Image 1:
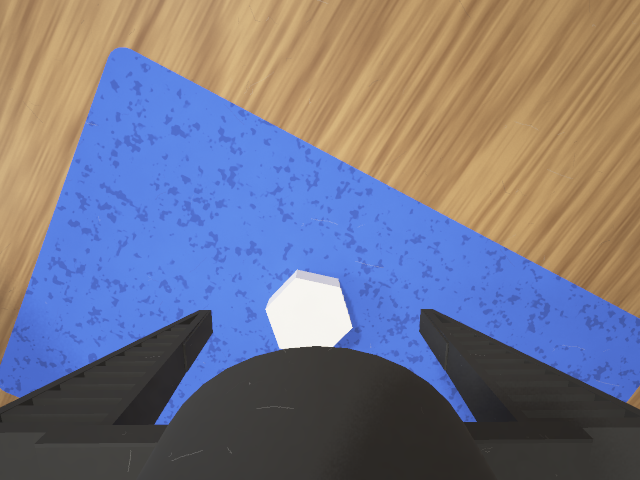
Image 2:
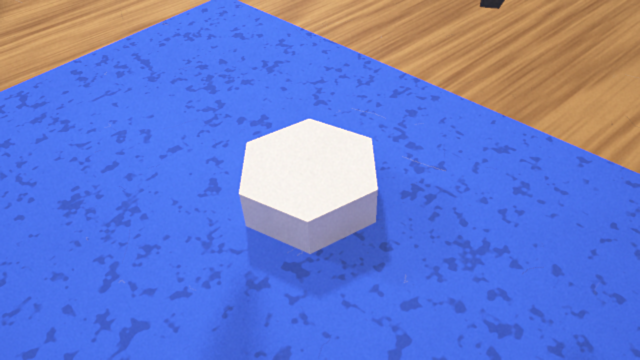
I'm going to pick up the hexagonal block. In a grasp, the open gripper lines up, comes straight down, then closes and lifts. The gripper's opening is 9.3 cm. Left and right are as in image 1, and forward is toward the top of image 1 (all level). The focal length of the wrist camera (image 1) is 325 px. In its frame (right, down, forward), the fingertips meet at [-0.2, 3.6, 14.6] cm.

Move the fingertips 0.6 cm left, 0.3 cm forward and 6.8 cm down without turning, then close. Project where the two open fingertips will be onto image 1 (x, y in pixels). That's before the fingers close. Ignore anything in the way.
[234, 269] and [377, 269]

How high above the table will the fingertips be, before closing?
0.7 cm

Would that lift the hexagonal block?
No
